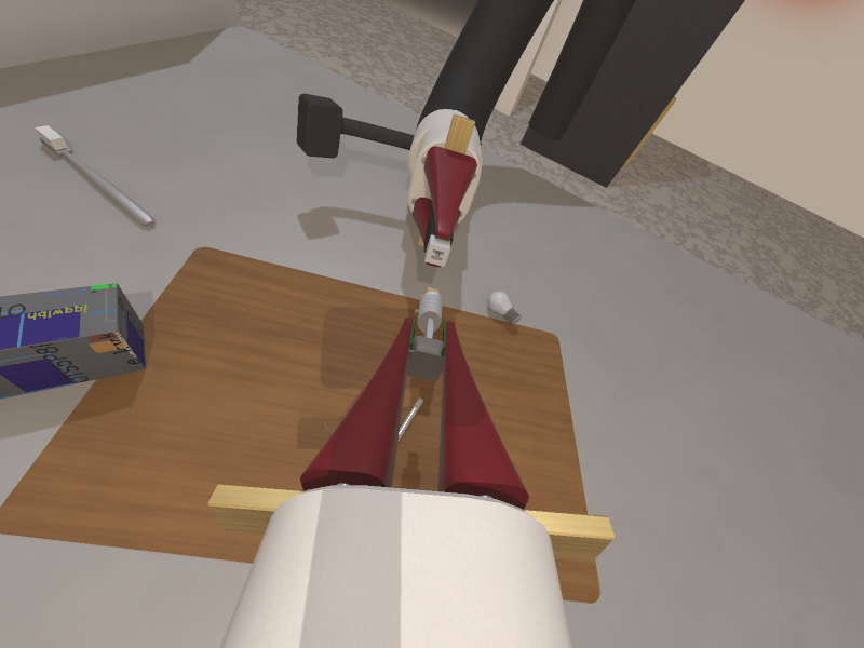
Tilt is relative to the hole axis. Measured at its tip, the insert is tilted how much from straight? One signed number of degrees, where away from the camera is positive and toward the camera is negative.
+6°

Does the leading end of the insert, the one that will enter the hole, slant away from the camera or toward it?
away

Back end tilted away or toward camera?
toward

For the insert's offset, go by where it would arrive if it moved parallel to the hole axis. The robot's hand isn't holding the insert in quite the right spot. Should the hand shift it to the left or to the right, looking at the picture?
It should shift it to the right.

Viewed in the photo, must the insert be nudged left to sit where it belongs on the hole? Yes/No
No

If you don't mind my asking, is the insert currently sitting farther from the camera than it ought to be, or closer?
farther

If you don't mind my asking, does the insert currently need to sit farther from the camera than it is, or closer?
closer
